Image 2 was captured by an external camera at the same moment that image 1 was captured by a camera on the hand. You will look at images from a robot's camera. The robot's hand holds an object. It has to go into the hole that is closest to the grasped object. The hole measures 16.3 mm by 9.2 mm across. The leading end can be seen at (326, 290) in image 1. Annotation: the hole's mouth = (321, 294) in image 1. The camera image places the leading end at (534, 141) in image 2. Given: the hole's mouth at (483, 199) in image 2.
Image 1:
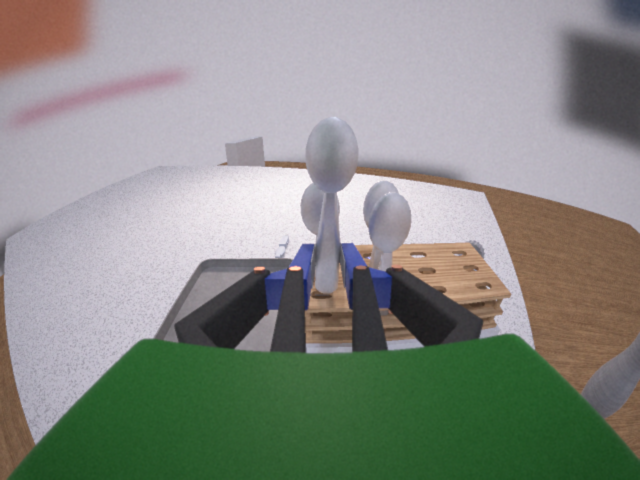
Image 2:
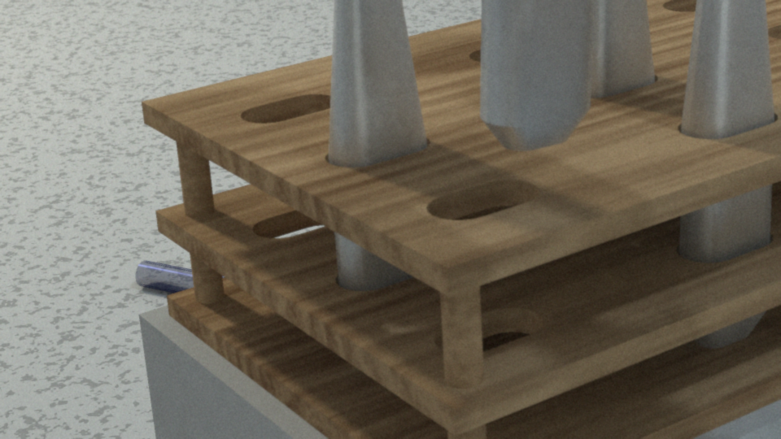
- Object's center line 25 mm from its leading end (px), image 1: (327, 260)
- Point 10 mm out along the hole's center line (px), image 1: (321, 283)
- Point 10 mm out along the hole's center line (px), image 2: (480, 127)
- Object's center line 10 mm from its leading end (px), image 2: (536, 65)
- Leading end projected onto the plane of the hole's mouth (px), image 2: (536, 207)
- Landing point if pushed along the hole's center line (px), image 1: (326, 300)
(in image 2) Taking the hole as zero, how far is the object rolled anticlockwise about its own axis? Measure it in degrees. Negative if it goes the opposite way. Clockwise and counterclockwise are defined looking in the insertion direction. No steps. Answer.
0.0
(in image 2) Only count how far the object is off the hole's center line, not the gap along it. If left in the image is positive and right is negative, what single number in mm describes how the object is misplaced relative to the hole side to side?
-7 mm
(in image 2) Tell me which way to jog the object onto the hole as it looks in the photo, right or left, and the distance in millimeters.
Left, 7 millimeters
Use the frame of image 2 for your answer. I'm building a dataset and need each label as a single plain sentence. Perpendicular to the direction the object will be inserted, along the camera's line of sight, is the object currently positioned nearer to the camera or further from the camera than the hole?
It is positioned nearer to the camera.
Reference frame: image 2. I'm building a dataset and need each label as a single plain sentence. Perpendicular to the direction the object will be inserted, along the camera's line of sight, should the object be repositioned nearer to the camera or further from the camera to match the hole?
It should be repositioned further from the camera.
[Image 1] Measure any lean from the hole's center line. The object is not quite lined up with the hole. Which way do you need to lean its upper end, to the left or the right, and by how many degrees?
To the left, 2.9°
